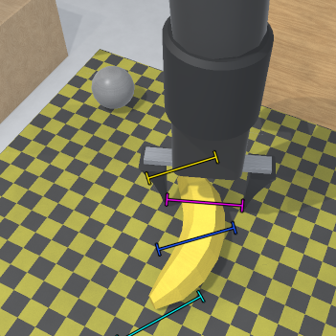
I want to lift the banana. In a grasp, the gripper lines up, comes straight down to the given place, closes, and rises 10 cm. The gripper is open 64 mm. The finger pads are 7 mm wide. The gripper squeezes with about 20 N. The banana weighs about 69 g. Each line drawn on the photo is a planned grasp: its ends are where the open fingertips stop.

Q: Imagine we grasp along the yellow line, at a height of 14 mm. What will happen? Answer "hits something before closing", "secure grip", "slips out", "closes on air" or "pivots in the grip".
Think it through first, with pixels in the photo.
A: Open fingertips: (148, 178) and (216, 157)
Way in: clear.
Between the pads: nothing. They close 2 mm short of it.
Answer: closes on air
